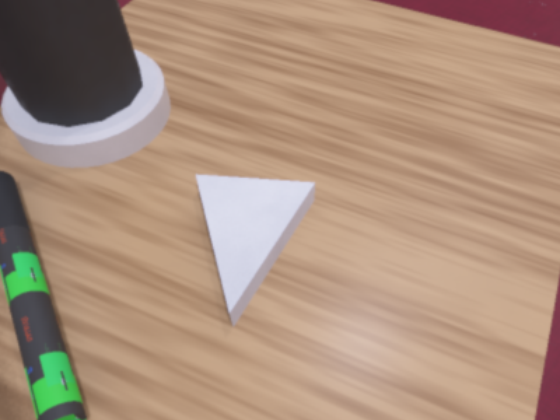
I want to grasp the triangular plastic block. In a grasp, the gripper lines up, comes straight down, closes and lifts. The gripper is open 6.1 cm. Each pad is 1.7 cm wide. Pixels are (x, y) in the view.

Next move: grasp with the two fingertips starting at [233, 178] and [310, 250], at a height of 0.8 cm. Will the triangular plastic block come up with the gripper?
No.
